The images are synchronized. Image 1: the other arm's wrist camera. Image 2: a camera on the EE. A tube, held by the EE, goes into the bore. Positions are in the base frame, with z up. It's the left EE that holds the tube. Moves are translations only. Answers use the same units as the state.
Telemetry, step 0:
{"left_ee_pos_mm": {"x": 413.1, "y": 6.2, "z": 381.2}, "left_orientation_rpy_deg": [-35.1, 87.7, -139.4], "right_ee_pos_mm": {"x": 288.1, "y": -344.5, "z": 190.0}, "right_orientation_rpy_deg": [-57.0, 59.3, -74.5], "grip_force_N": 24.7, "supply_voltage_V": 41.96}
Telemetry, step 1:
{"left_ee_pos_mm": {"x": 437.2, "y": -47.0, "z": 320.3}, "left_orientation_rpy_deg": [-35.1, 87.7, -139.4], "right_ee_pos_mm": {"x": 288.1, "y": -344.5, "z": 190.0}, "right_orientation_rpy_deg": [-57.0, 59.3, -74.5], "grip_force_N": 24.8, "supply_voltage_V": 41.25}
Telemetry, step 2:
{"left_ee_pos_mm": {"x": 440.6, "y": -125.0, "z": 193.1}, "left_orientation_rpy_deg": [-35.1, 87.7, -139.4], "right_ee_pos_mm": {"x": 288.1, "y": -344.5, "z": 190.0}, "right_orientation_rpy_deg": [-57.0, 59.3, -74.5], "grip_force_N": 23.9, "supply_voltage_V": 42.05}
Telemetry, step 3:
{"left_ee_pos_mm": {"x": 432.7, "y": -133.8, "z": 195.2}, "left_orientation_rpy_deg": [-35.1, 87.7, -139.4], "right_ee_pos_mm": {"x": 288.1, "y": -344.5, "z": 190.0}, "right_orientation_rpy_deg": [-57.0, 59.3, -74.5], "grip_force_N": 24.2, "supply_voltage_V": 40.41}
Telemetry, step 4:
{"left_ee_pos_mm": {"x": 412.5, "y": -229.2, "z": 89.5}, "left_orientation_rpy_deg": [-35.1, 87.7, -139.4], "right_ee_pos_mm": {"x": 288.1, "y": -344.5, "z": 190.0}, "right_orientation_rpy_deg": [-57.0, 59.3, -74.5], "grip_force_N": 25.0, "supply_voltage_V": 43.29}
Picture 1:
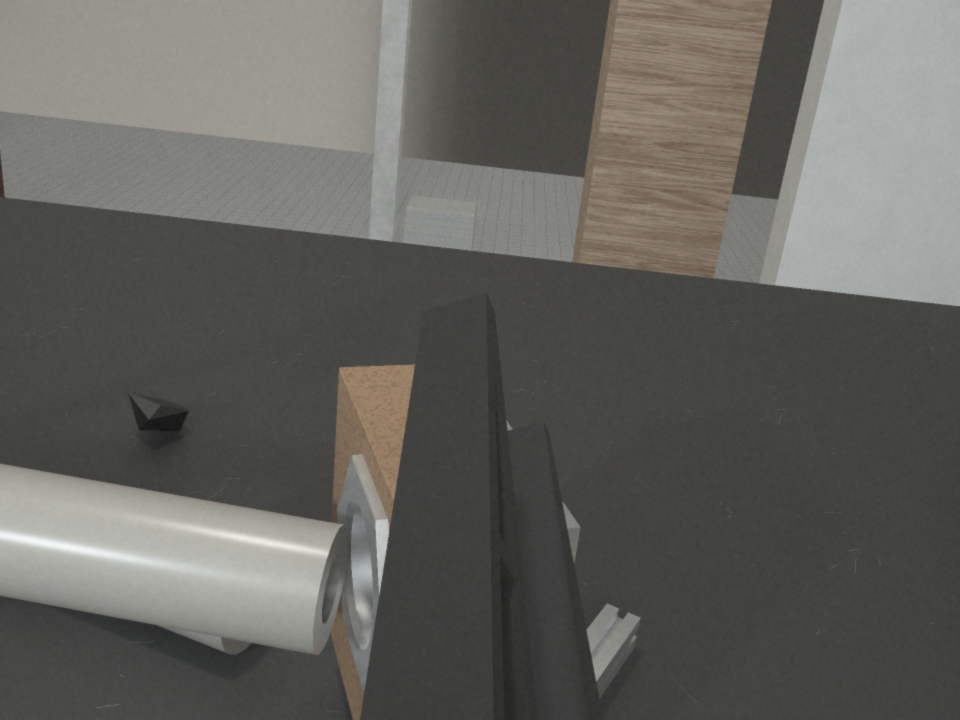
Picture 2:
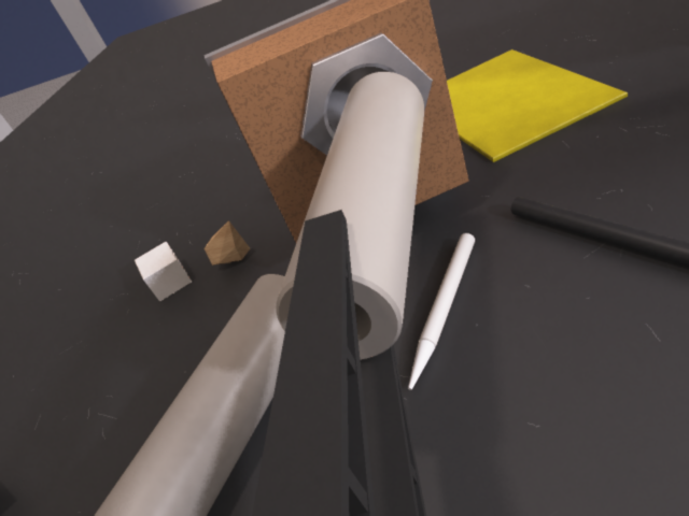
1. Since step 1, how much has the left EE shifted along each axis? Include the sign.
{"x": -24.7, "y": -182.2, "z": -230.8}
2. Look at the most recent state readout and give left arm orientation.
[-35.1, 87.7, -139.4]
